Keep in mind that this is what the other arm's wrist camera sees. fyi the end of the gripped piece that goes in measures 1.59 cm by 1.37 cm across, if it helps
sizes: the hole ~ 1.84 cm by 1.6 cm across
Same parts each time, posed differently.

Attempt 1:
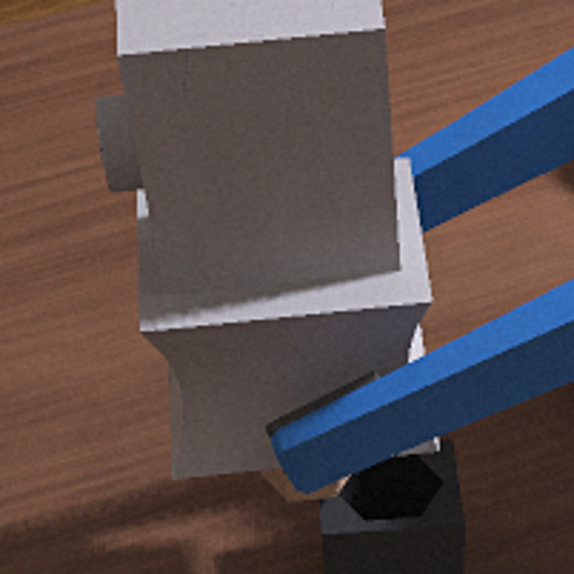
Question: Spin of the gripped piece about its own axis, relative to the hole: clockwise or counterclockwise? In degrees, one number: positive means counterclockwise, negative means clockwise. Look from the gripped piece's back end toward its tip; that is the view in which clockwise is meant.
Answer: 1
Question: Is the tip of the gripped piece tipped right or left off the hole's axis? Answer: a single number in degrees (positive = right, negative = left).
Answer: 2
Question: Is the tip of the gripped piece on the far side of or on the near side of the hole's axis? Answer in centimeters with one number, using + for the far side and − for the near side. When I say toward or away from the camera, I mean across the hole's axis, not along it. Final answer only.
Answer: -0.04

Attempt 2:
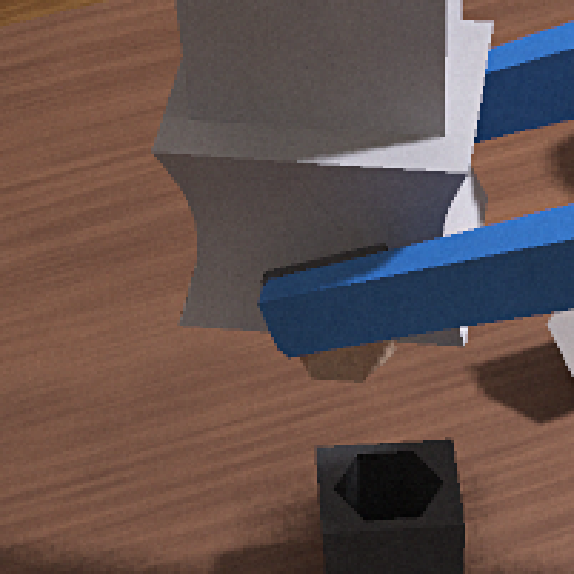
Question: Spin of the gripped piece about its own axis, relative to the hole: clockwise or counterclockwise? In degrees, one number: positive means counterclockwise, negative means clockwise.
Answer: -11
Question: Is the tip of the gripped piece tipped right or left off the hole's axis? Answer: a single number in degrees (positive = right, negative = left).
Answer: 0
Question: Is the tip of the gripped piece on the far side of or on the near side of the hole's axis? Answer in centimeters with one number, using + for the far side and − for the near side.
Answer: -0.01

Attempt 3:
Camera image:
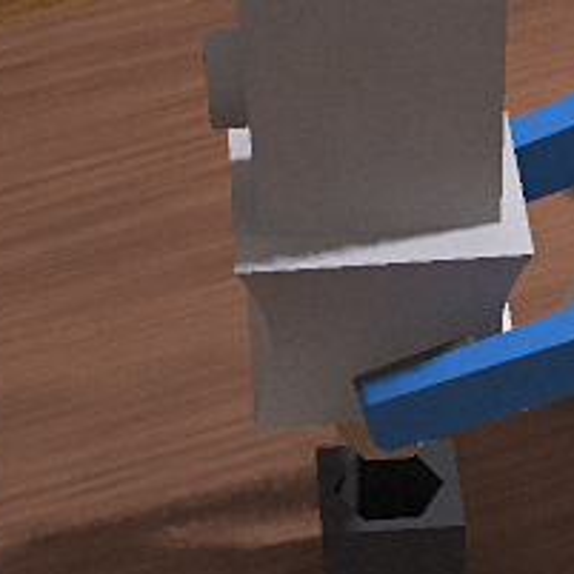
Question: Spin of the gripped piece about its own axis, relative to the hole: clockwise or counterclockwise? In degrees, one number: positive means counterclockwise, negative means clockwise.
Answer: 0
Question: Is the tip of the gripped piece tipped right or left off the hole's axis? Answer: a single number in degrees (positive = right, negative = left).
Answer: 0
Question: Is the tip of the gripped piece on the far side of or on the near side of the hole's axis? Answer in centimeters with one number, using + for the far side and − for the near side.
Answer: 0.08

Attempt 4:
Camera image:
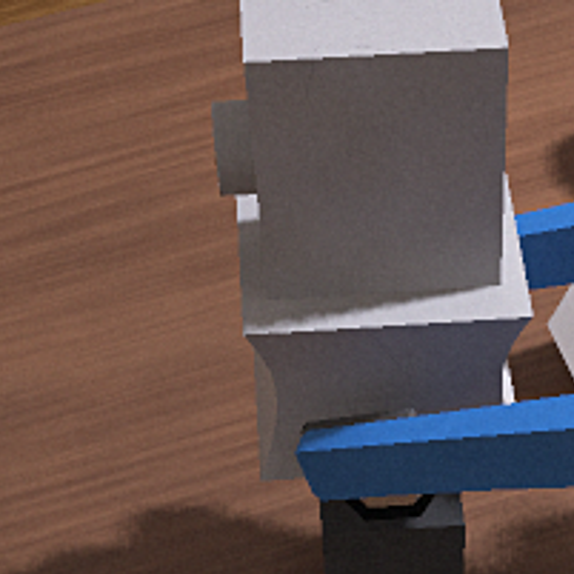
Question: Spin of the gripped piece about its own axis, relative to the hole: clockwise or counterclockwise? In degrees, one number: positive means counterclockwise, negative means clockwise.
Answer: 0
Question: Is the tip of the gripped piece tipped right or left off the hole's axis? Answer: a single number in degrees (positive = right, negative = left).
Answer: 0
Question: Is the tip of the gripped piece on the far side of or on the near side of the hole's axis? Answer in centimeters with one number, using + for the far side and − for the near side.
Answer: 0.00

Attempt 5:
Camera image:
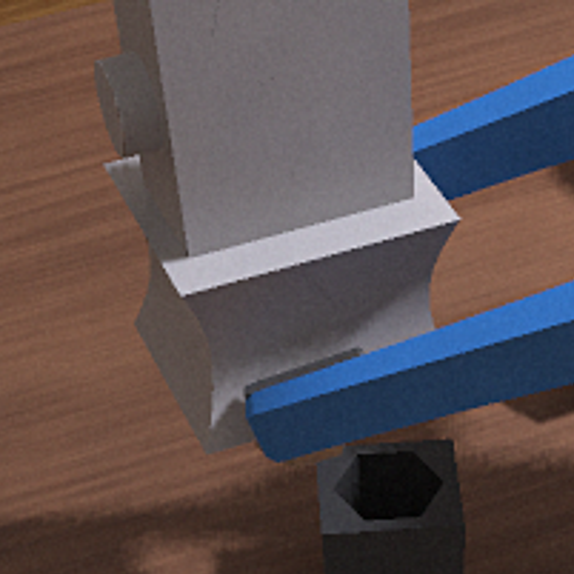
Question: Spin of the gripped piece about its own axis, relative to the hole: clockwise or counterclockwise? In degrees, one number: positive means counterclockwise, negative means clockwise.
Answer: 19
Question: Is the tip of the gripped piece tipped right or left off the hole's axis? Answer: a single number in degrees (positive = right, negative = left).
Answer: 1
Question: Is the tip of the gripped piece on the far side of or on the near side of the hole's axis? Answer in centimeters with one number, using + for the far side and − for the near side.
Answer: -0.01

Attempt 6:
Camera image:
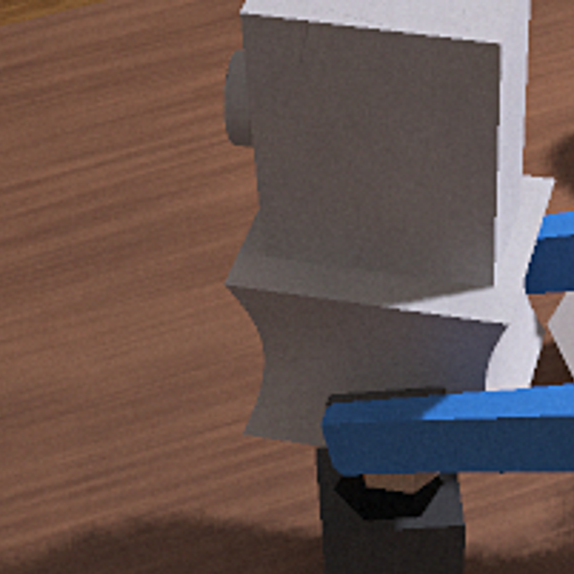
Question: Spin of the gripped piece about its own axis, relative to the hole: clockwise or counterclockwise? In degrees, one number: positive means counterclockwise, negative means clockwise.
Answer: -18
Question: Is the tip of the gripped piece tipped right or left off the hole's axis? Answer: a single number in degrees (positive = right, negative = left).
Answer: 0
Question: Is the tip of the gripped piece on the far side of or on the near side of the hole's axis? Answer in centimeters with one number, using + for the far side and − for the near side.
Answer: 0.00

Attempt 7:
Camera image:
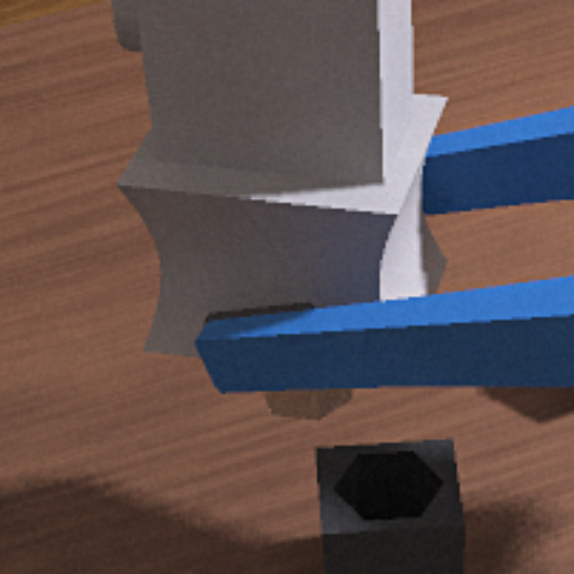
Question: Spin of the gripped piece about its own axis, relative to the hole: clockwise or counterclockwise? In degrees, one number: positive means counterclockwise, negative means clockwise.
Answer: -17
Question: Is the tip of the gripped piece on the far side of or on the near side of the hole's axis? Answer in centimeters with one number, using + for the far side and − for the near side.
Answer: 1.08

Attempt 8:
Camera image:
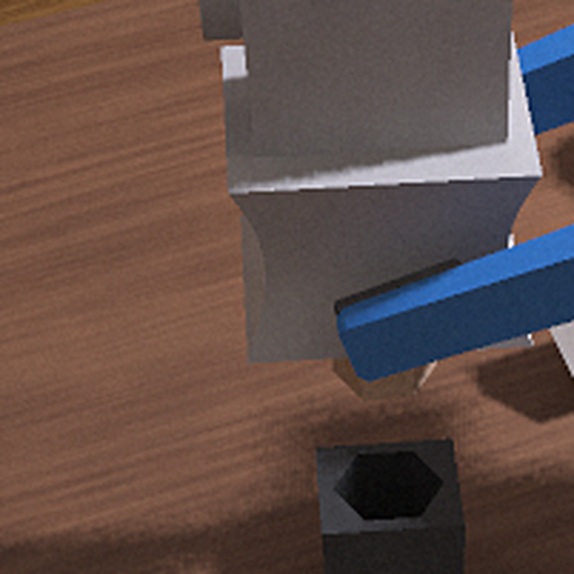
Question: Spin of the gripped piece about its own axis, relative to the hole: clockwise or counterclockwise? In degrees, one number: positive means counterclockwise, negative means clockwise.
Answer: 0
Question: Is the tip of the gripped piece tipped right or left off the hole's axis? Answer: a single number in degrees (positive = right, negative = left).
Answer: 0
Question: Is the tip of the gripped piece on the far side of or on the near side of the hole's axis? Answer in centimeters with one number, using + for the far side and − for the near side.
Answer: 0.00
